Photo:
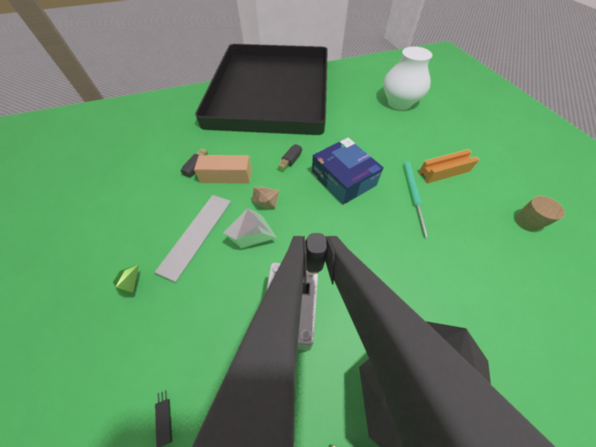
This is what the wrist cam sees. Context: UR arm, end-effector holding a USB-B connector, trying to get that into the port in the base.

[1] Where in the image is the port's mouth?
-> (304, 288)
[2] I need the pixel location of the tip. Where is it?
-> (312, 268)
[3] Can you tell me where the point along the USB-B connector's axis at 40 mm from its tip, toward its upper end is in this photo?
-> (316, 242)
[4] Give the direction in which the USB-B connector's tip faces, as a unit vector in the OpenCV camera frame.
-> [0.00, 0.50, 0.87]
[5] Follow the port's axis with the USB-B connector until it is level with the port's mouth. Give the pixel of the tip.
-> (311, 281)
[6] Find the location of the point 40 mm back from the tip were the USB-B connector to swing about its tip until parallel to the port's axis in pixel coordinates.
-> (316, 239)
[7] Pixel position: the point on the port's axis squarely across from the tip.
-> (305, 276)
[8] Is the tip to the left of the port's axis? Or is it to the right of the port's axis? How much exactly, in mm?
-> Right, 5 mm
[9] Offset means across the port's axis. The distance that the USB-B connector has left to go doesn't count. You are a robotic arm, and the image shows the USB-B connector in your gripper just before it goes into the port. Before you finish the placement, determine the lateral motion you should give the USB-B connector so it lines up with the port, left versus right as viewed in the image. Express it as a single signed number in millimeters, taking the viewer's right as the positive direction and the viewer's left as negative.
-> -5 mm
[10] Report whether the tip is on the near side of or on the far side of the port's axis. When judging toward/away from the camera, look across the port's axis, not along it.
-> Far side
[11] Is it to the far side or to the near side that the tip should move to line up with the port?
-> Near side
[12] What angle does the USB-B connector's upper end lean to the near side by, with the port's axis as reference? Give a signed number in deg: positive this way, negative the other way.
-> 3
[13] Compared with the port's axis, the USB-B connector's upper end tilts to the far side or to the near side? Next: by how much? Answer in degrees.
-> Near side, 3 degrees
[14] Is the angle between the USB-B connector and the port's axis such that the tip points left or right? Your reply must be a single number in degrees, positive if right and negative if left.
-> -1
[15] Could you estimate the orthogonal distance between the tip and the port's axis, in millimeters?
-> 8 mm
